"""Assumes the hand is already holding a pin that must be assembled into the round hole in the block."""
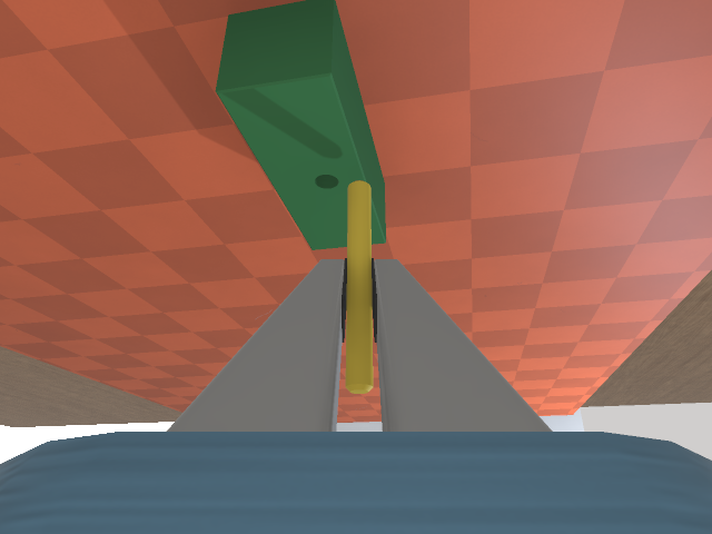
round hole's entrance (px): (326, 181)
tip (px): (359, 184)
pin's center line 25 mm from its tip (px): (359, 249)
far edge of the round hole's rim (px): (326, 188)
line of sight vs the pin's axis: 54.7 degrees
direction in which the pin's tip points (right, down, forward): [0.00, -0.89, 0.45]
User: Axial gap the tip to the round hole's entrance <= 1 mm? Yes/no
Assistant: no
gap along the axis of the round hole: 6 mm
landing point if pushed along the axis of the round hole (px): (359, 169)
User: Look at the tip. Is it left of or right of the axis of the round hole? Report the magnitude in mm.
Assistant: 12 mm right
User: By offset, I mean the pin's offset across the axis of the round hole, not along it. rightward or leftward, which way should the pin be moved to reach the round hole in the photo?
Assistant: leftward
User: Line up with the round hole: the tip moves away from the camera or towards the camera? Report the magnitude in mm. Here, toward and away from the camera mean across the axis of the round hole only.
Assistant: 7 mm away
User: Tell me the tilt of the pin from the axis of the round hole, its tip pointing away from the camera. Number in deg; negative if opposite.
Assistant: 0.0
